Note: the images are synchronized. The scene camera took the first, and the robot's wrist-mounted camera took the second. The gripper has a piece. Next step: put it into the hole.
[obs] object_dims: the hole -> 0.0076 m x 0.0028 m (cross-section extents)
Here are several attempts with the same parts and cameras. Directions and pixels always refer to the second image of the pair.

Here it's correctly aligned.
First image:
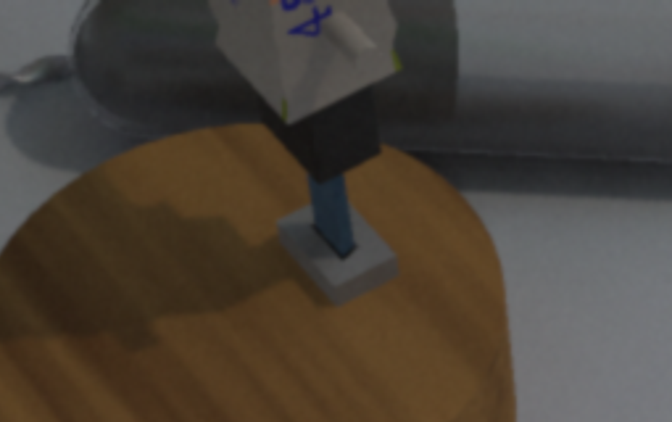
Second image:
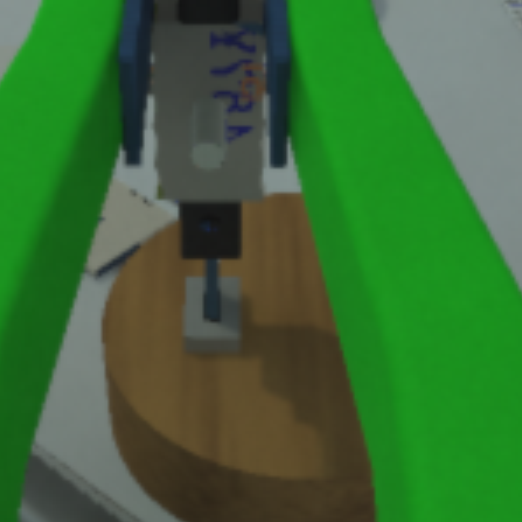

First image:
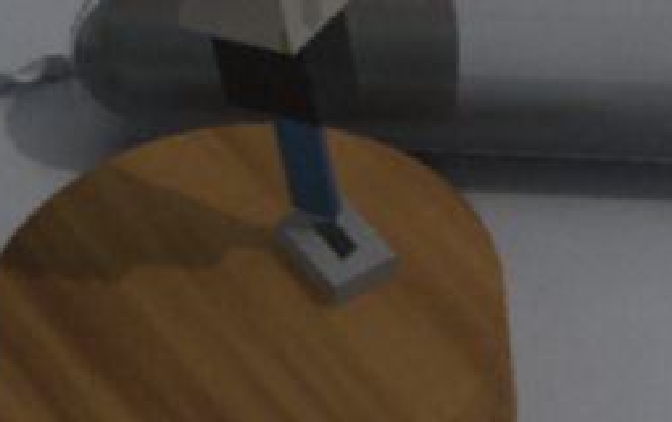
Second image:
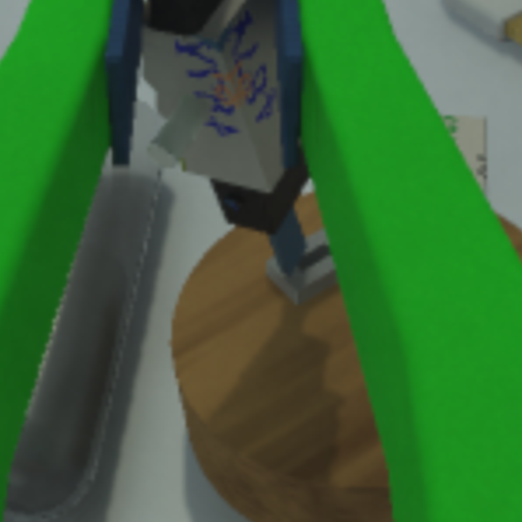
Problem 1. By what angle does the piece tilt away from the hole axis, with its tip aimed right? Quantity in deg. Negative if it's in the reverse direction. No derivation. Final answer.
8.8
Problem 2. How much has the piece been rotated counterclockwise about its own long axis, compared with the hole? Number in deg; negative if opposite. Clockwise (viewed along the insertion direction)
25.8
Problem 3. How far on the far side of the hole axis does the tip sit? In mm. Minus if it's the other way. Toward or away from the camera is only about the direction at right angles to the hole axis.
-1.9
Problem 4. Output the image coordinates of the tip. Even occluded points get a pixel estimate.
[293, 261]

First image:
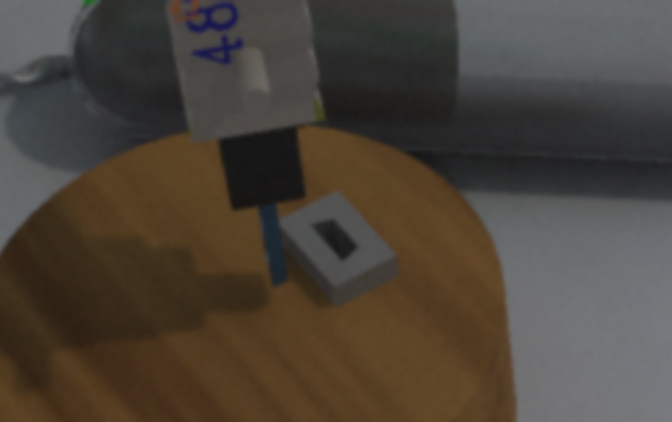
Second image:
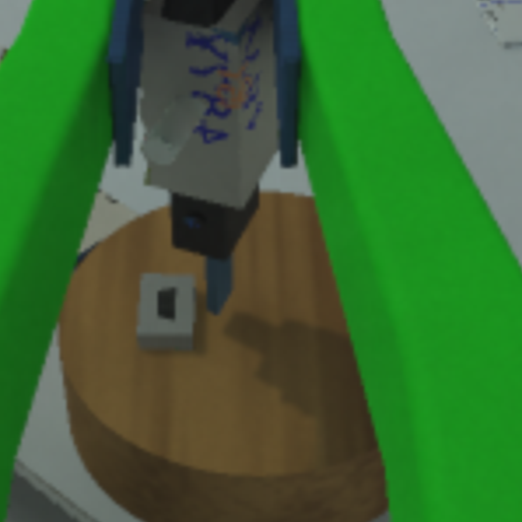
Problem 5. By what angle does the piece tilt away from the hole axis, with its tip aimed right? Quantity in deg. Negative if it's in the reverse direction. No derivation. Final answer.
1.2
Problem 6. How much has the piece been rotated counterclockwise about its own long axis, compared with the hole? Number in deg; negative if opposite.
-22.2
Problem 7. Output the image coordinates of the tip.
[219, 301]

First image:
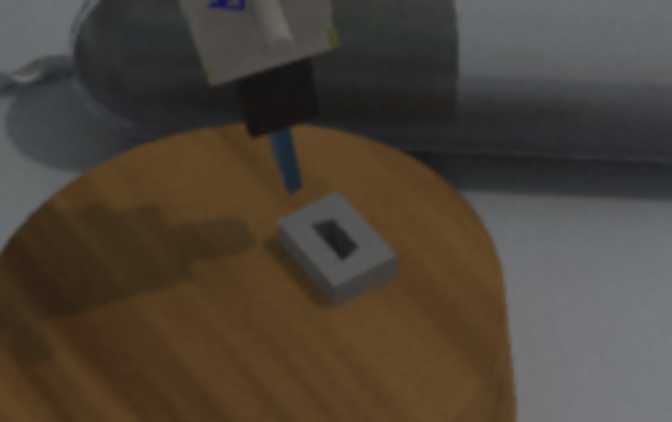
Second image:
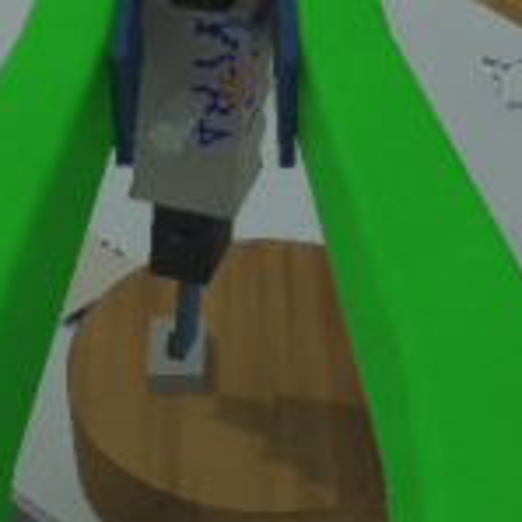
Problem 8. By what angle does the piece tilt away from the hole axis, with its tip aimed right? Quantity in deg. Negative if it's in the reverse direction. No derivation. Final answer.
-4.8
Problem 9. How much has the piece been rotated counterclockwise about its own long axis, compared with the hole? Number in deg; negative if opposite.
-15.2
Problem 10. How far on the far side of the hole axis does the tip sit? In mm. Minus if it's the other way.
-7.0
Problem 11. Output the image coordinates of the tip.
[184, 347]

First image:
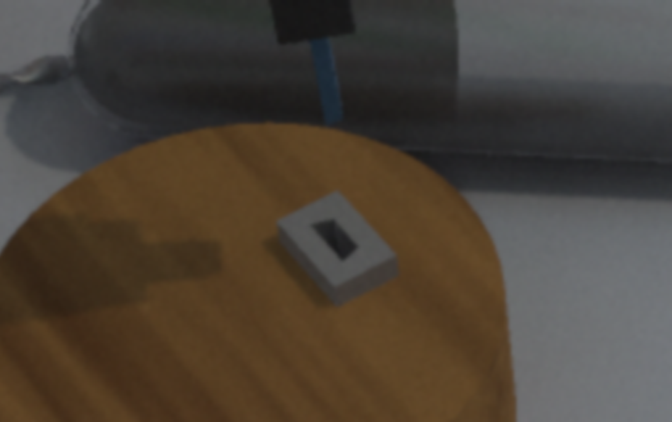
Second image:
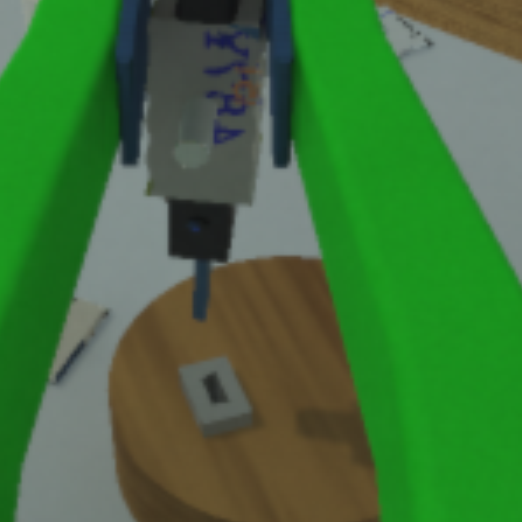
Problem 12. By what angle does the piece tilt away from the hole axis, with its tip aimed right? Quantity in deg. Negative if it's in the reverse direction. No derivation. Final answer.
-2.0
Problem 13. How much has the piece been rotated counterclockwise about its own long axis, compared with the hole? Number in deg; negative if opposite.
-25.9
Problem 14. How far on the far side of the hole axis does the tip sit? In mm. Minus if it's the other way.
-0.6
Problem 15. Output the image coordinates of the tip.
[201, 307]
